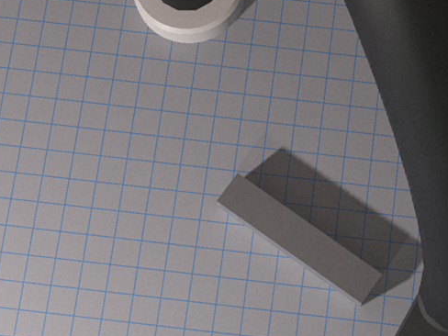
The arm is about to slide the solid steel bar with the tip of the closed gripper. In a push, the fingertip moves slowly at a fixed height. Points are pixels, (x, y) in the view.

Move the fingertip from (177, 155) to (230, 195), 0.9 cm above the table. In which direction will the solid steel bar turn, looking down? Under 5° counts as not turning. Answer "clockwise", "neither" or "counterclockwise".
neither
